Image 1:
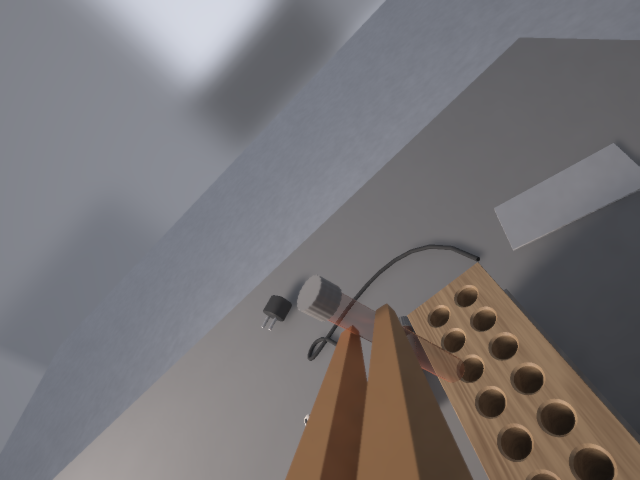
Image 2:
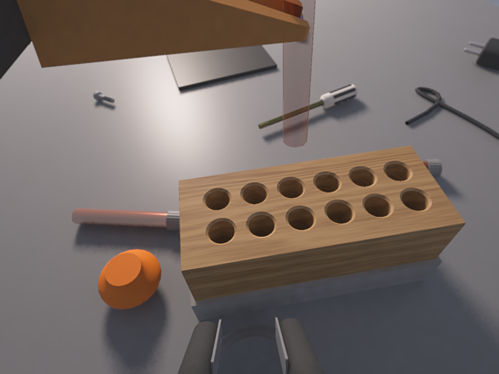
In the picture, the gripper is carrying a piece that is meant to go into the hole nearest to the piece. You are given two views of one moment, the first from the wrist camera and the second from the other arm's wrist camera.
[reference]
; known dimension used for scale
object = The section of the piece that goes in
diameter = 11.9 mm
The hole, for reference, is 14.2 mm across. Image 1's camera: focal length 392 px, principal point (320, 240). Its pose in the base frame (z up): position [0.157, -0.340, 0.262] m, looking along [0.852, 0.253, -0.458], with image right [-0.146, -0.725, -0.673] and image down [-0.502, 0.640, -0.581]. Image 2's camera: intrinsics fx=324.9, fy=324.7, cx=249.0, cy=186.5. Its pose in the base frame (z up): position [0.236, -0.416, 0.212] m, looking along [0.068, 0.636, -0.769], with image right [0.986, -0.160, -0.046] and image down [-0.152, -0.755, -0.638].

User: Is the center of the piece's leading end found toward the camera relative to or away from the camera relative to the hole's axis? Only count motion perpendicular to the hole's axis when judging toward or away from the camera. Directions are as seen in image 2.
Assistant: toward
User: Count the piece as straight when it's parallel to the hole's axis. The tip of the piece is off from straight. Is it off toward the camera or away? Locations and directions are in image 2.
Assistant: toward
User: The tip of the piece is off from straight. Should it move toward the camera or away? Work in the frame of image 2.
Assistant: away
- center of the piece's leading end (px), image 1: (454, 370)
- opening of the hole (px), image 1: (490, 401)
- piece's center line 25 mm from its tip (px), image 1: (418, 350)
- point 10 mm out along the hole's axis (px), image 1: (480, 394)
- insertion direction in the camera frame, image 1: [0.67, 0.58, 0.46]
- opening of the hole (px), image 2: (291, 187)
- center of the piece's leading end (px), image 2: (294, 141)
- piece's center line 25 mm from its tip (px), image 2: (296, 93)
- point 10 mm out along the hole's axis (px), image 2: (292, 176)
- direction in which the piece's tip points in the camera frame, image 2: [0.07, 0.75, 0.66]
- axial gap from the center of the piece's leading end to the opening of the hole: 37.1 mm
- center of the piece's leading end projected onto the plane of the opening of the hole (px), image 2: (290, 188)
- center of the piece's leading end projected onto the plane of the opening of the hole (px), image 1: (492, 401)
